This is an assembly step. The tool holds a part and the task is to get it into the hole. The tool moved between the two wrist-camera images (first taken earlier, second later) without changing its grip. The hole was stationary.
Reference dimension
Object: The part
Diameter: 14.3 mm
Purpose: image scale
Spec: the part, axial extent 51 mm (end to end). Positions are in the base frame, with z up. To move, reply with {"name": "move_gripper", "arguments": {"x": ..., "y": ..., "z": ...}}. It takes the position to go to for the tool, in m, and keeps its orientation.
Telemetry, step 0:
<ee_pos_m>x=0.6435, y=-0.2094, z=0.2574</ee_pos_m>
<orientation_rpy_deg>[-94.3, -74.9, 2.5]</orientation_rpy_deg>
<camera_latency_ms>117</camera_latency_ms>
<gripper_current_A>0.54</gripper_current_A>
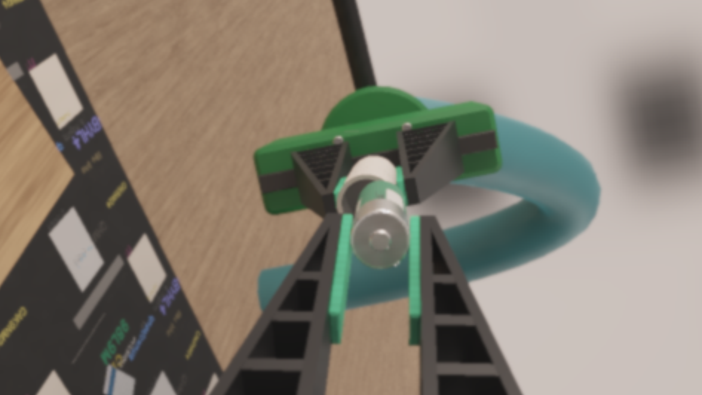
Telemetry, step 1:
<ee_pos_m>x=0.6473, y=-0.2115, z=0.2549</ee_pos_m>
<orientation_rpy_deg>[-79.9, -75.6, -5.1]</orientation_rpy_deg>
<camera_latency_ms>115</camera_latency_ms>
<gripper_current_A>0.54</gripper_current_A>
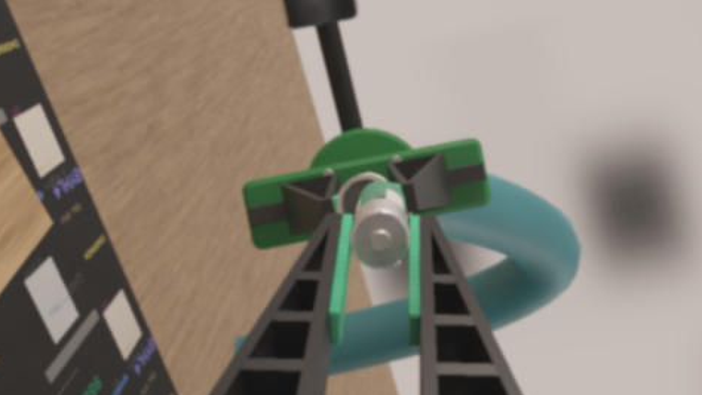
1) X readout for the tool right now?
0.6473
